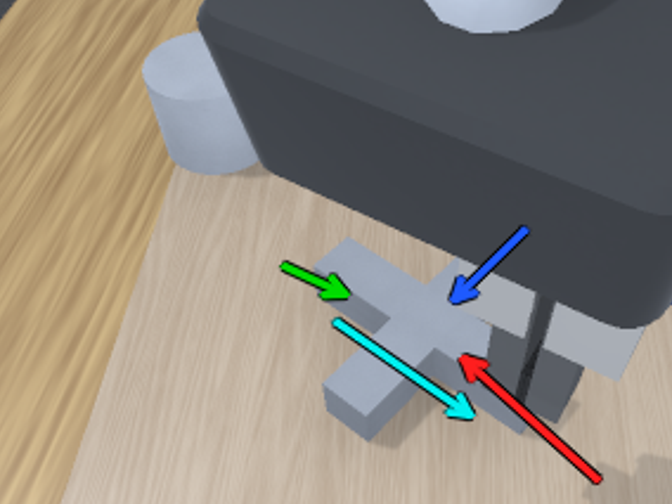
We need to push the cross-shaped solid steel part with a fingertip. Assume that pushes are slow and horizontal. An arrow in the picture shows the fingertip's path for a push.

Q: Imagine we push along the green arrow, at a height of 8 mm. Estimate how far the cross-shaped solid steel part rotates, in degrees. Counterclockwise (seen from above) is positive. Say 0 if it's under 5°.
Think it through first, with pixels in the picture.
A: The push goes from [284, 266] to [345, 294].
In the picture, it goes mostly right.
The center of mass is at [429, 330].
The push's line passes through the center of mass.
Pushing right, through the center of mass, slides it with almost no turn.
Answer: 0
